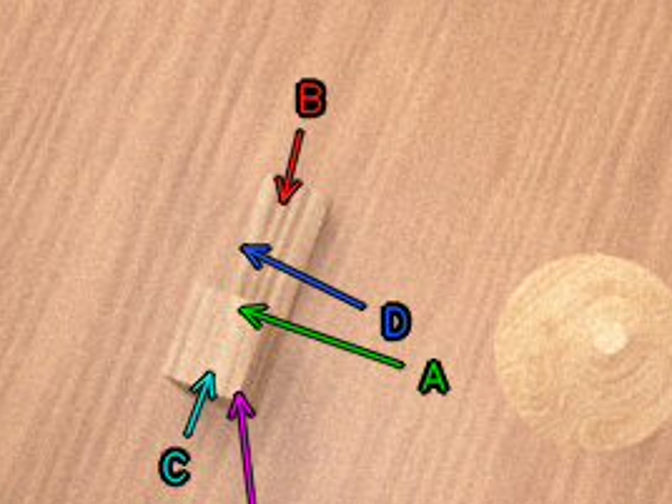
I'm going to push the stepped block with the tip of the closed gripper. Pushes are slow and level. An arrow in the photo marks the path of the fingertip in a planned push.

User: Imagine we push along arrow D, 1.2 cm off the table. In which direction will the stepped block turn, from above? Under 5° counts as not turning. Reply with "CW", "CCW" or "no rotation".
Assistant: CCW
